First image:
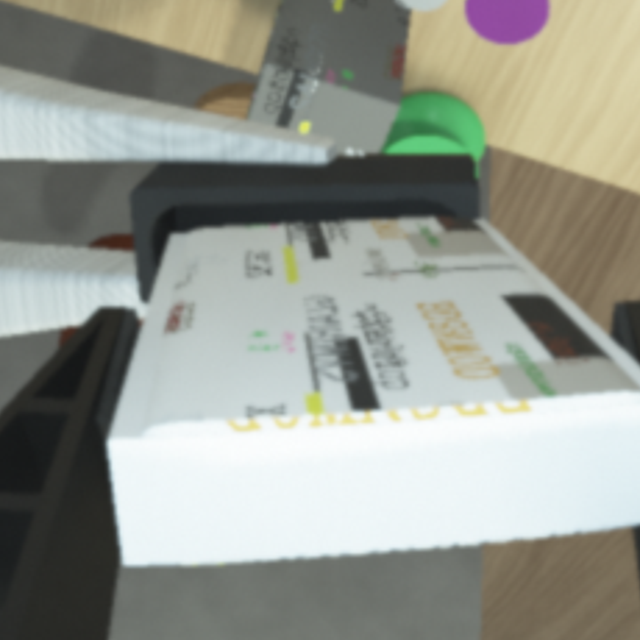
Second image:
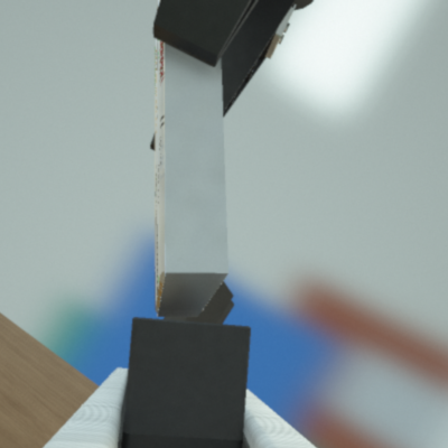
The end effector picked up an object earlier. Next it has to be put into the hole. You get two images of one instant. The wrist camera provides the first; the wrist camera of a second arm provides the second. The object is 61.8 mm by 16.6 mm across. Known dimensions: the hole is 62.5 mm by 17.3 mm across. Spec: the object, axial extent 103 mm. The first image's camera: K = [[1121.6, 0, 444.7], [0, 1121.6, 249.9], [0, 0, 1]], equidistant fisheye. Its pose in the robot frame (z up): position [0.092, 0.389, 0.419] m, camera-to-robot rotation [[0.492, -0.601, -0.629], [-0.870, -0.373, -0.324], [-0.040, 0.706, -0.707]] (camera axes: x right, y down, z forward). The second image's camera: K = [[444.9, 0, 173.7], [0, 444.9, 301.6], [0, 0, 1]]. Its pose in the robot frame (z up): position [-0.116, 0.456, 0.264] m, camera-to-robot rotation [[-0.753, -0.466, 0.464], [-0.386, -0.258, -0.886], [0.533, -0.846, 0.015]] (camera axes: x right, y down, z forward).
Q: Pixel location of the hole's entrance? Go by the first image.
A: (303, 246)
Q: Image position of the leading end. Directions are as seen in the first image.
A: (332, 263)
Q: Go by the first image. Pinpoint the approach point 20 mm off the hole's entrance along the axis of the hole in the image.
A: (291, 278)
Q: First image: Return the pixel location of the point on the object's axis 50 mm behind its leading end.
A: (357, 339)
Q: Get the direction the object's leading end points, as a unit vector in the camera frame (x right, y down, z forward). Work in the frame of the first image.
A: [-0.17, -0.22, 0.96]
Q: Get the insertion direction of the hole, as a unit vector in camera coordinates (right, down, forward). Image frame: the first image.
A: [-0.01, -0.30, 0.95]
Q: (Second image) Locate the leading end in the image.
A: (185, 300)
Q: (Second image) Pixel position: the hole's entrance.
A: (179, 320)
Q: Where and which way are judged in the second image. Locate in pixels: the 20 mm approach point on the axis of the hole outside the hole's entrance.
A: (185, 251)
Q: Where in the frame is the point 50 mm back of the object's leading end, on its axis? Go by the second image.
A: (182, 147)
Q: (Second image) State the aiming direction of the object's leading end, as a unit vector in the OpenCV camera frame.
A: [0.01, 0.98, -0.20]
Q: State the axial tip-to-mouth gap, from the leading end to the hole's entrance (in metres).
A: 0.006 m
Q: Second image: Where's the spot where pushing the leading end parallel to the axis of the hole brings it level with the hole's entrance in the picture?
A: (183, 321)
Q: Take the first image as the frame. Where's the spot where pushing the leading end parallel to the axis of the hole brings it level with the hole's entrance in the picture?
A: (335, 253)
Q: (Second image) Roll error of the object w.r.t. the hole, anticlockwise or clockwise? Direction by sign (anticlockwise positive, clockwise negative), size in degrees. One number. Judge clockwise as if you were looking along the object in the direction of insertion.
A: 0
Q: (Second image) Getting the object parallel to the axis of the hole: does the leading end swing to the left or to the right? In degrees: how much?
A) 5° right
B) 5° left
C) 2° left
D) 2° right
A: B
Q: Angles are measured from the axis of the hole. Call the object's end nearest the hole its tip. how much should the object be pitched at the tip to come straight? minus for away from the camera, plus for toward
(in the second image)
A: -9°
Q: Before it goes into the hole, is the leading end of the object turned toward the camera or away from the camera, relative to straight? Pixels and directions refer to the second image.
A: toward
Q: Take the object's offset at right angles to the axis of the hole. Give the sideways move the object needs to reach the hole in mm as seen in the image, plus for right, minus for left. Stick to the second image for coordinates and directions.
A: -1 mm
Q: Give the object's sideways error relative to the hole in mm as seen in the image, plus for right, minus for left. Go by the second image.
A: +1 mm
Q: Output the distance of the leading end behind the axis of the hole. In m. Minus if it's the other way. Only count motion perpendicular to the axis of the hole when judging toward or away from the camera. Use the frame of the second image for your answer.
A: 0.006
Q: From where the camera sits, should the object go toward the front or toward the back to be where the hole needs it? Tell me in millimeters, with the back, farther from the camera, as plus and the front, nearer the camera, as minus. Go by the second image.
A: -6 mm
